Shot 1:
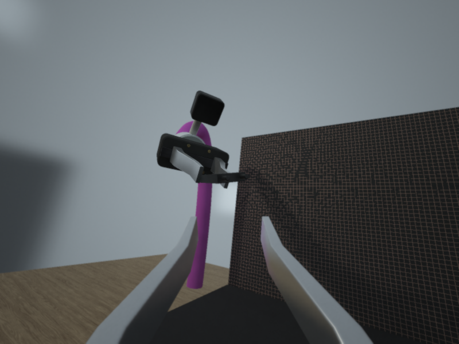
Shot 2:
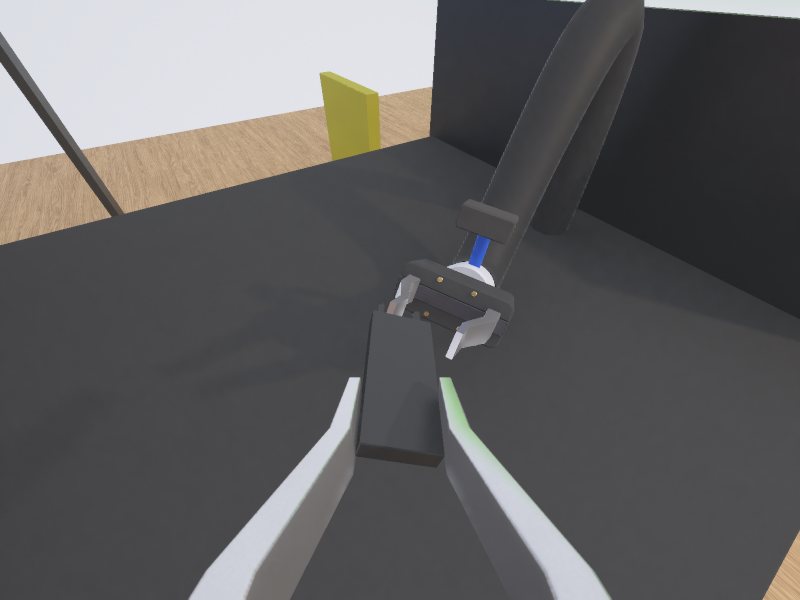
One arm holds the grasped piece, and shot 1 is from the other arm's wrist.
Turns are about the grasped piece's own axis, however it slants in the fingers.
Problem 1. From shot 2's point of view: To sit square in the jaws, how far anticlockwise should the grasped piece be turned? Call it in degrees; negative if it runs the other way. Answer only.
15.9

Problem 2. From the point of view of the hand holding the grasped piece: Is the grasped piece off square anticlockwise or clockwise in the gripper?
clockwise
